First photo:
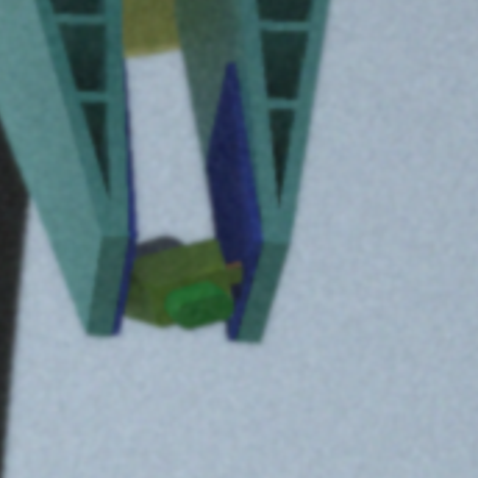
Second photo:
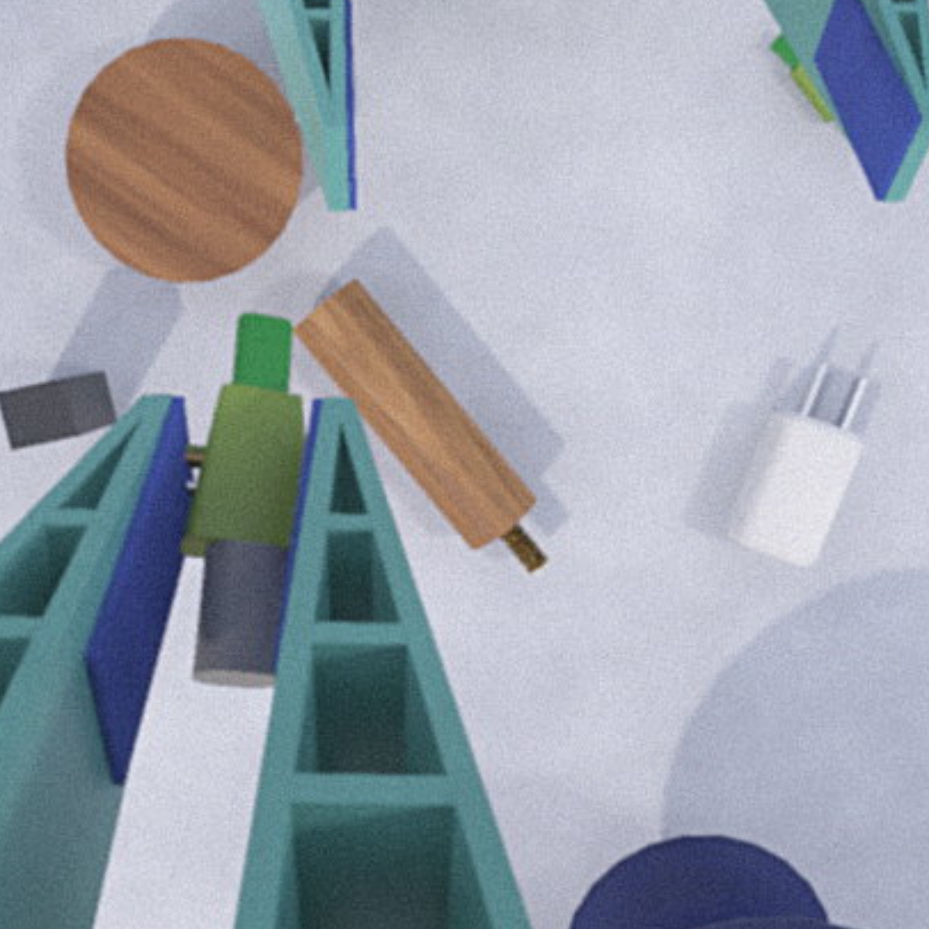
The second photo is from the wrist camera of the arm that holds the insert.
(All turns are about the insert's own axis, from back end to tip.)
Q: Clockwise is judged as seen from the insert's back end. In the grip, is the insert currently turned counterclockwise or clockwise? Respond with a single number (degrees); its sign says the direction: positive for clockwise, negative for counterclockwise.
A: +18
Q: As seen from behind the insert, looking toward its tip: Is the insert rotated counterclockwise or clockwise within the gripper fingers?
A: Clockwise
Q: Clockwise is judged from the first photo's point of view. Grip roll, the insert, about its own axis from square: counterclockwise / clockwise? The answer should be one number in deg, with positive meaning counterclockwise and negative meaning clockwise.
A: +18
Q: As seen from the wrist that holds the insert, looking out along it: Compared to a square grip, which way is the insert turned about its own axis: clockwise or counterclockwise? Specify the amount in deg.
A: 18 degrees clockwise
